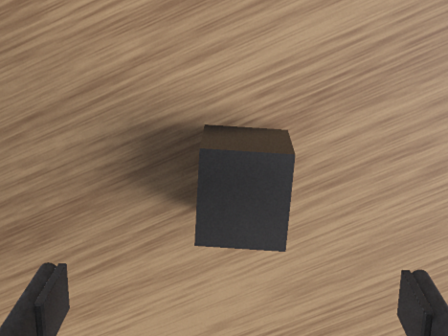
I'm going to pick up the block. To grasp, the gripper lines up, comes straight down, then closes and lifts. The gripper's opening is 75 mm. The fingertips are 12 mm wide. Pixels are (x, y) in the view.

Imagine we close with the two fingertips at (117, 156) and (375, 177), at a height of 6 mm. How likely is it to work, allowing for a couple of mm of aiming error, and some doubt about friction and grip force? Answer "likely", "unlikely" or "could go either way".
likely
